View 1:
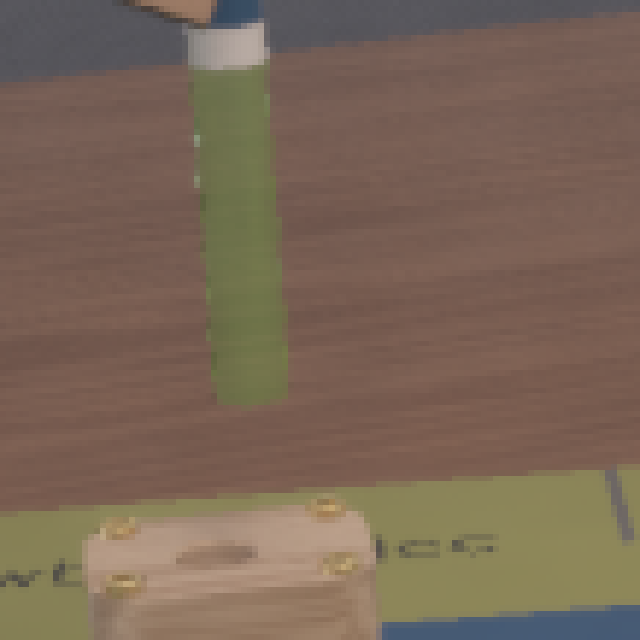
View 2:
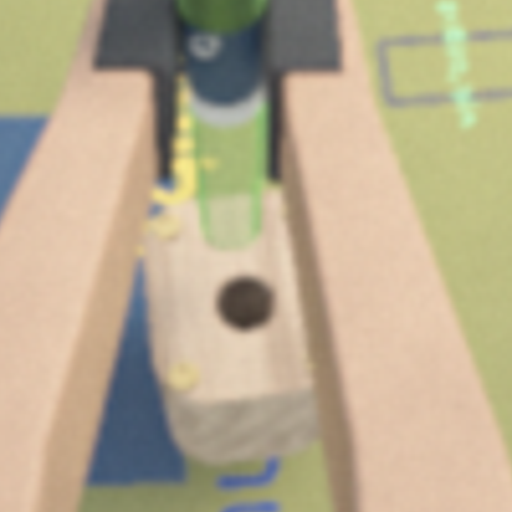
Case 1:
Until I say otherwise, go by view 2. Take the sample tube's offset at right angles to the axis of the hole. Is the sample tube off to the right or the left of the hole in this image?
The left

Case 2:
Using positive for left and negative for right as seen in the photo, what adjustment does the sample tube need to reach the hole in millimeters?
-2 mm

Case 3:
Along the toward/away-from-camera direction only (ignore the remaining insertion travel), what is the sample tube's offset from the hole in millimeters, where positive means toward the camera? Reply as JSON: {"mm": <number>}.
{"mm": -7}

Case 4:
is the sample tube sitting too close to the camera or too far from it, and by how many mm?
too far from the camera, 7 mm
